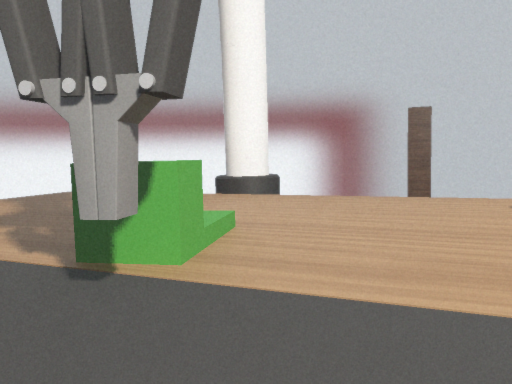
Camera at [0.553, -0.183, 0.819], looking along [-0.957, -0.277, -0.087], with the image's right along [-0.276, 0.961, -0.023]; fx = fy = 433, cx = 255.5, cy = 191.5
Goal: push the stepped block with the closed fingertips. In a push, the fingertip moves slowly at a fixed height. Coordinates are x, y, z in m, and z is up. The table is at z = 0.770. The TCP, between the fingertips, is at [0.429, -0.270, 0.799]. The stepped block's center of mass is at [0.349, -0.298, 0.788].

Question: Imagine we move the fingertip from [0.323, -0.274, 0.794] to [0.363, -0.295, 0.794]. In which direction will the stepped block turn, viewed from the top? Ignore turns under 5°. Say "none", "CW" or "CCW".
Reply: CW
